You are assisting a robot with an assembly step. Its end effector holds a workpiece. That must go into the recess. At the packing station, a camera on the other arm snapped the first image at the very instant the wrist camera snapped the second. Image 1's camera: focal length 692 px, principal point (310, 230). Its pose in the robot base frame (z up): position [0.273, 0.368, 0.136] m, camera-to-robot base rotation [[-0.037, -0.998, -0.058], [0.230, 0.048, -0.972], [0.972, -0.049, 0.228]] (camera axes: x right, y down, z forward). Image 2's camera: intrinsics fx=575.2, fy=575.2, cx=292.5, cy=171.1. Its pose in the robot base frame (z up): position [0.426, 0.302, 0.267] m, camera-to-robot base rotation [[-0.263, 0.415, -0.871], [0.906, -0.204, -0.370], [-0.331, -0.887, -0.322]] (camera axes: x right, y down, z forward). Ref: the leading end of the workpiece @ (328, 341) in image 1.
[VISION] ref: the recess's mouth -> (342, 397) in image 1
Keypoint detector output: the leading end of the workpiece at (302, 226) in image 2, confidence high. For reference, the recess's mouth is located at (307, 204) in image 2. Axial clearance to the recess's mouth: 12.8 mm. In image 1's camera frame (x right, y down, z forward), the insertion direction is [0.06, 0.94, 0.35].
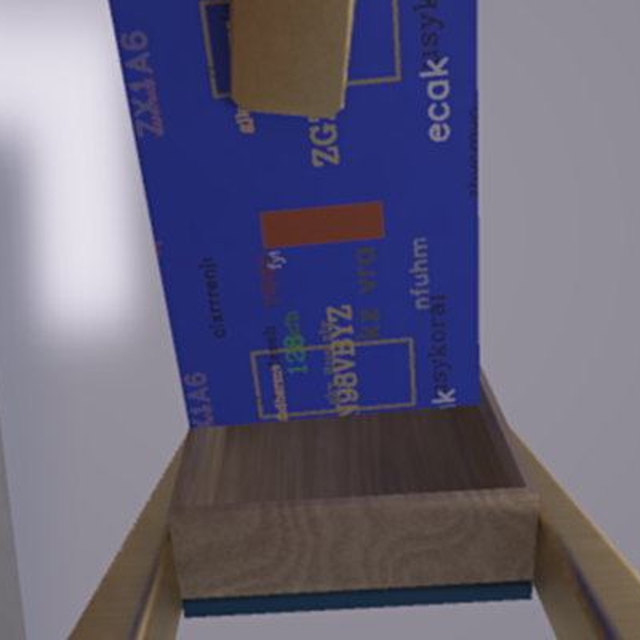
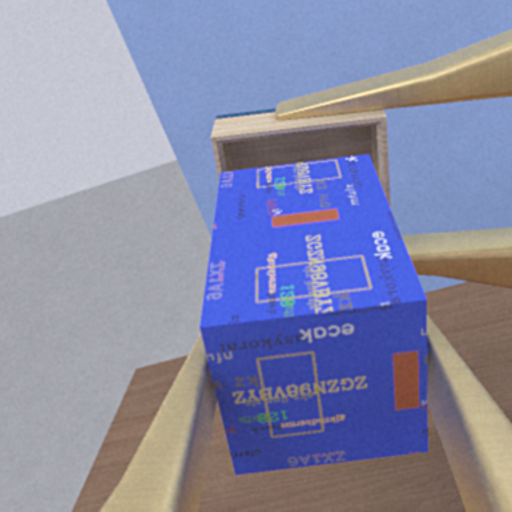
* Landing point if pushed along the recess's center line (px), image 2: (300, 210)
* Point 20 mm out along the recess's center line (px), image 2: (310, 229)
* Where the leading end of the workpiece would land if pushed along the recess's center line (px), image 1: (331, 390)
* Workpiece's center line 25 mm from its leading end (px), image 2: (307, 264)
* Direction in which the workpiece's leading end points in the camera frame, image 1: [0.09, 0.93, 0.36]
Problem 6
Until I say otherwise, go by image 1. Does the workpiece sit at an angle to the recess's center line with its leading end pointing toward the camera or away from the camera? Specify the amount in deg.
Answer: 0.9 degrees away
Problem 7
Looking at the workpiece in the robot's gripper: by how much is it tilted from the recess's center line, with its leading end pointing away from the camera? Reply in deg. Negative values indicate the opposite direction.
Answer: 0.9
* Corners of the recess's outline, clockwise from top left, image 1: (224, 339), (448, 326), (513, 480), (190, 498)
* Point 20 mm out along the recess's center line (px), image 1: (338, 319)
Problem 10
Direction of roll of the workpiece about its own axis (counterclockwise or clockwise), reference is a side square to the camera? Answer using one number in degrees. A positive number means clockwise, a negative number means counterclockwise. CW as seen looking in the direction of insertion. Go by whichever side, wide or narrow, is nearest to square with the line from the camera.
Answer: 0.8
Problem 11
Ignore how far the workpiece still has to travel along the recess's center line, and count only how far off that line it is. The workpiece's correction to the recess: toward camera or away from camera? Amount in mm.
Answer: Toward camera, 2.9 mm.
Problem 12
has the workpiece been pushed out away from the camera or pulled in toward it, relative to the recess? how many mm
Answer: pushed out away from the camera, 2.9 mm
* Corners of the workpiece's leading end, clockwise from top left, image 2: (220, 172), (368, 154), (375, 274), (243, 290)
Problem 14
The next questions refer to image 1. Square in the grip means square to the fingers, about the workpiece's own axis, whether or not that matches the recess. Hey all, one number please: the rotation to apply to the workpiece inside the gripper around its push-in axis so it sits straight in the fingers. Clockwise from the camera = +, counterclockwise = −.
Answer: 4.1°
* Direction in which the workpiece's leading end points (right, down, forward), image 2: [-0.05, -0.45, 0.89]
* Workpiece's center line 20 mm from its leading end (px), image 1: (320, 261)
